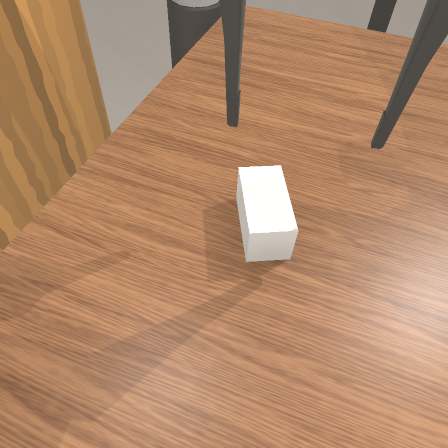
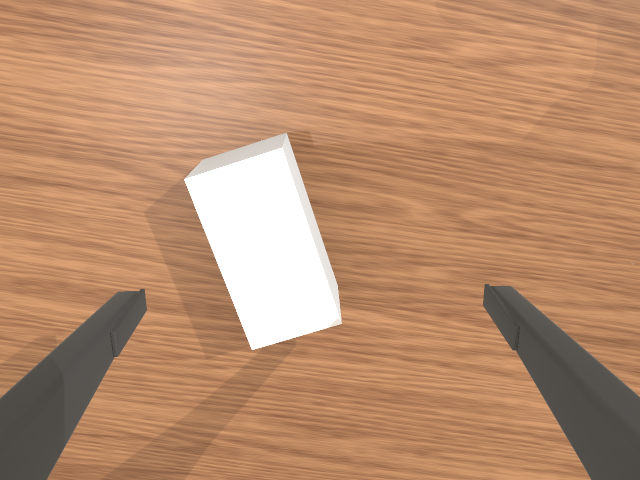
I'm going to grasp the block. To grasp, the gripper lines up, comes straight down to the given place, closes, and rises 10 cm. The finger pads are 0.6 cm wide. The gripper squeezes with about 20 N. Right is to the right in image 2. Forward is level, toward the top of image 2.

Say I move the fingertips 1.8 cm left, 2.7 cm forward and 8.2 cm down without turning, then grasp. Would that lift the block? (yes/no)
no

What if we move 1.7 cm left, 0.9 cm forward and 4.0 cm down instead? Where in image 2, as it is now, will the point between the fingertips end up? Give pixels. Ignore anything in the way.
[263, 224]

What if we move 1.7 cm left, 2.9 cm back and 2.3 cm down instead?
[262, 350]
